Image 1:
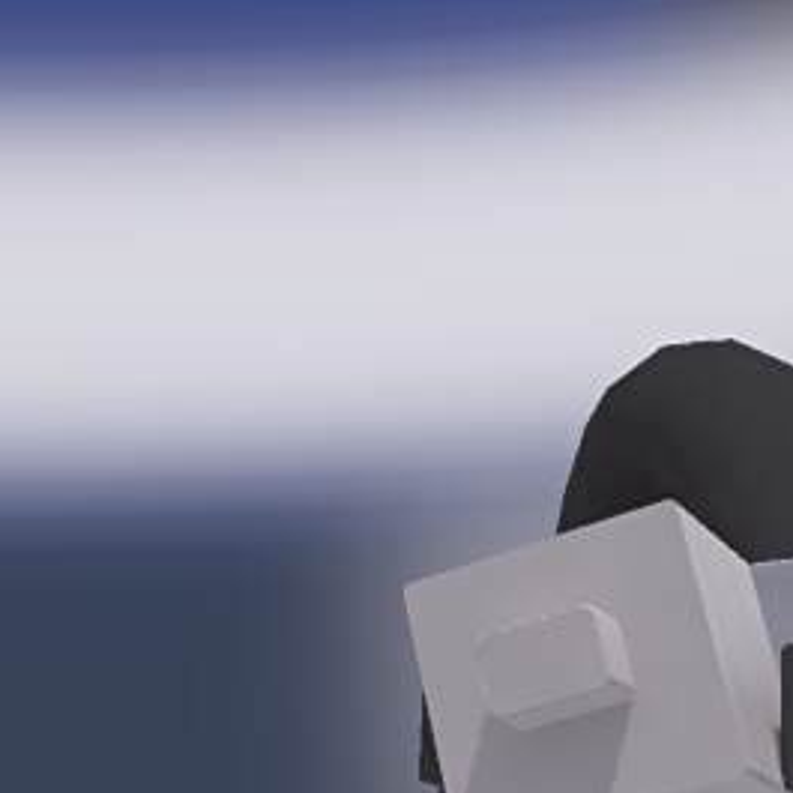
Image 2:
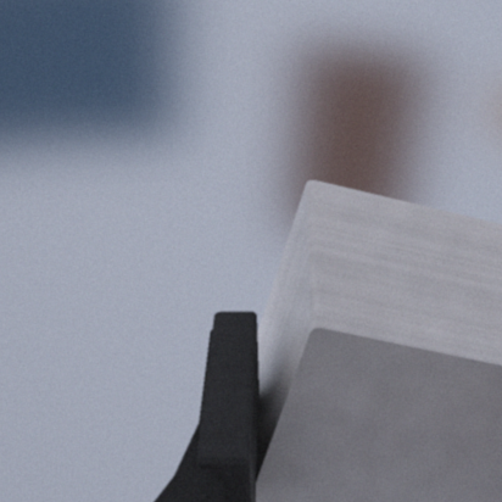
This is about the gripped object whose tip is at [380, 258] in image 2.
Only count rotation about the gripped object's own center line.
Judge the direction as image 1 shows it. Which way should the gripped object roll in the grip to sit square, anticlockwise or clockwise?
clockwise
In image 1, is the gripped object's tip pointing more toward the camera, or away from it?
toward
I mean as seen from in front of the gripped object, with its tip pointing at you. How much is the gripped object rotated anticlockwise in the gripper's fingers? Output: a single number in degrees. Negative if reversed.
15.9
